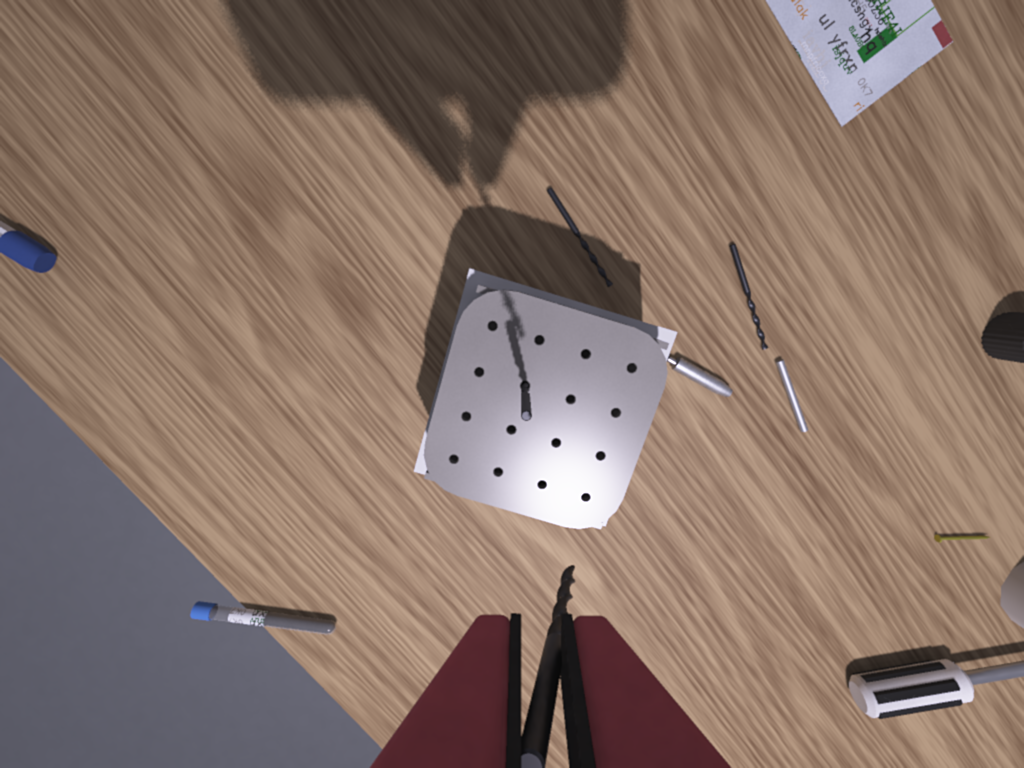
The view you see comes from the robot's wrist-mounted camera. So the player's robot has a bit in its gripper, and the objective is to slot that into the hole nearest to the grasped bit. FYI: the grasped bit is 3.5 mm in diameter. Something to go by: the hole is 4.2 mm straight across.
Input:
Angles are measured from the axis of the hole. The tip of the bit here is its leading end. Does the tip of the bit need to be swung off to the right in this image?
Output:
No.
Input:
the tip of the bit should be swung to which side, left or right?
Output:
left
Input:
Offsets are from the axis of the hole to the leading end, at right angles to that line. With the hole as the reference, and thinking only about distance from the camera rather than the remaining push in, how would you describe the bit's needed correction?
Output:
Closer to the camera
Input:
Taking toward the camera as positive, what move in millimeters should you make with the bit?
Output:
2 mm
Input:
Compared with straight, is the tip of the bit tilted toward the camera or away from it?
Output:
The tip is tilted 15° away from the camera.
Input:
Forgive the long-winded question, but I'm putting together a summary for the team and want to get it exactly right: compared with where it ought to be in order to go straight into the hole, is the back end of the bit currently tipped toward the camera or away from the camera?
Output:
Toward
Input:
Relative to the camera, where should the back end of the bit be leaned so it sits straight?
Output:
Away from the camera
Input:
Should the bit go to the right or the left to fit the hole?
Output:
It should go to the right.
